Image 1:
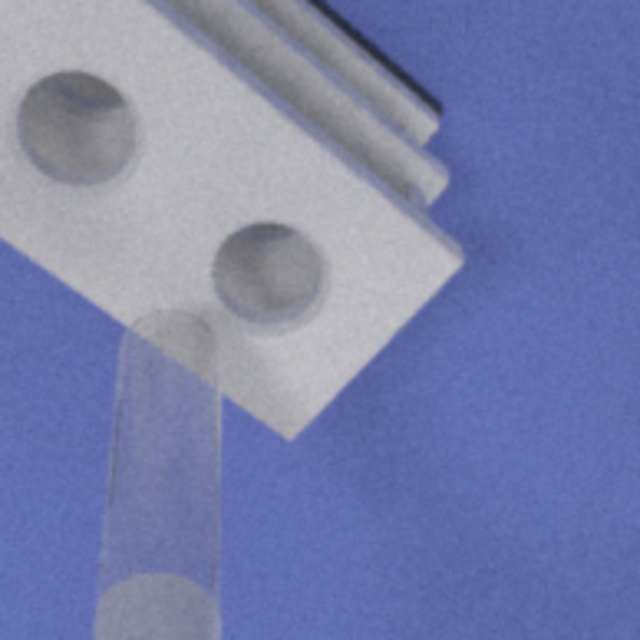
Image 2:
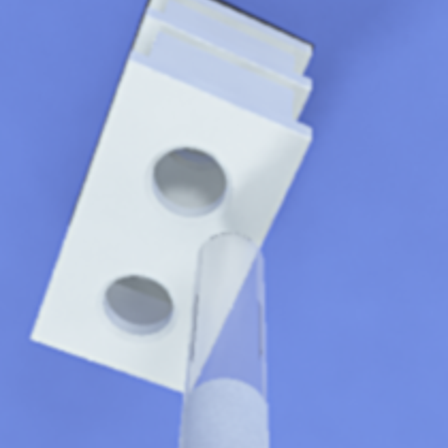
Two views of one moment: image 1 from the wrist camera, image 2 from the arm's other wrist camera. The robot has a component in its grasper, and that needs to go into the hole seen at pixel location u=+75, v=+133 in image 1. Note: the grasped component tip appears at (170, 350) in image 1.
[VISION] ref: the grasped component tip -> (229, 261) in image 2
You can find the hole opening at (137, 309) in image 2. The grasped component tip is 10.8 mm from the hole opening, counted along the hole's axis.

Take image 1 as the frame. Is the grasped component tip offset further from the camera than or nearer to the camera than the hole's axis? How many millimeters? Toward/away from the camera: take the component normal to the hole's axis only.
21.9 mm further
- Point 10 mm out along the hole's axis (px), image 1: (66, 165)
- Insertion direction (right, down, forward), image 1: [-0.01, -0.64, 0.76]
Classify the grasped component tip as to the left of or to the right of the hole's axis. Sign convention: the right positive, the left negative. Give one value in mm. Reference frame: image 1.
17.4
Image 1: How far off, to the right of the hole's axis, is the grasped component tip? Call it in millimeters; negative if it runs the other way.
17.4
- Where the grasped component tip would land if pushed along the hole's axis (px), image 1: (174, 312)
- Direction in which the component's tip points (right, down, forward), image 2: [-0.07, -0.57, 0.82]
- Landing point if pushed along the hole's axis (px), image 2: (232, 235)
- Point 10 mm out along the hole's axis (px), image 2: (131, 334)
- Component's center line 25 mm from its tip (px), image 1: (165, 460)
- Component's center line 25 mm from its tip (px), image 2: (227, 323)
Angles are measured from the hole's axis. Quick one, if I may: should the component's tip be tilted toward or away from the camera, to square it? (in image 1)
Away
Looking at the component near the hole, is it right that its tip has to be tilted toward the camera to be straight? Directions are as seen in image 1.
No
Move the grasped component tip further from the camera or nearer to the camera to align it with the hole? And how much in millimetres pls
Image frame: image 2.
22.3 mm further
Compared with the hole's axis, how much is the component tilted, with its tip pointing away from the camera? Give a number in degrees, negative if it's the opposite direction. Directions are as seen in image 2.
3
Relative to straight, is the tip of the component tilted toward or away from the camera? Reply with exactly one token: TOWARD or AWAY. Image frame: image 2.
AWAY
